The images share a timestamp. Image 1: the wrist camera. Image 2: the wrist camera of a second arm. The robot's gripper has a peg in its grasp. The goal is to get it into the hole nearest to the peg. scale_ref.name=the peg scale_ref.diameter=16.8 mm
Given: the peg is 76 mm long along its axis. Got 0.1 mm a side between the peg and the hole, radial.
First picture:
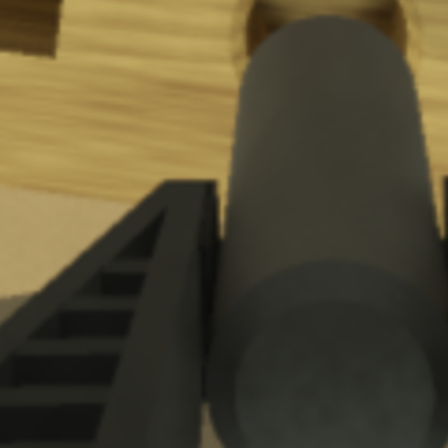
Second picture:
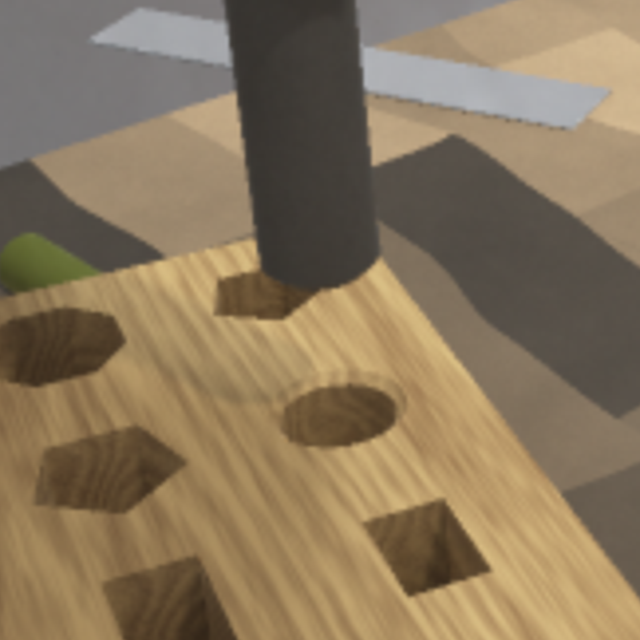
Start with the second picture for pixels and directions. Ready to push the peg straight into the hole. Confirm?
Yes. It's lined up and straight, so slide it straight in.
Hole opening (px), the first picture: (326, 40)
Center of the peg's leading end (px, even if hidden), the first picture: (328, 97)
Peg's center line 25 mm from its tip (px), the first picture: (329, 171)
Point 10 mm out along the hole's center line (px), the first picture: (326, 64)
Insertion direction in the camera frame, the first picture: [0.02, -0.14, 0.99]
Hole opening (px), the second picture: (337, 407)
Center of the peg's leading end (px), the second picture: (321, 267)
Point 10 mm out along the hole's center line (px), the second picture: (331, 349)
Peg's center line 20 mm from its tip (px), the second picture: (306, 138)
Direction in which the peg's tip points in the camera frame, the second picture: [0.03, 0.86, 0.50]
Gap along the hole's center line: 23.3 mm
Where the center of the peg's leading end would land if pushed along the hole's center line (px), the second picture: (337, 407)
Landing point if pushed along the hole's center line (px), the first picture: (327, 40)
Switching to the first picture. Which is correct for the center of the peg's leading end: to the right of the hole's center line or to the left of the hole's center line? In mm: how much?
Right, 0.1 mm
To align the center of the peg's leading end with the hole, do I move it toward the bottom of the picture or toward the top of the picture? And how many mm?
0.0 mm
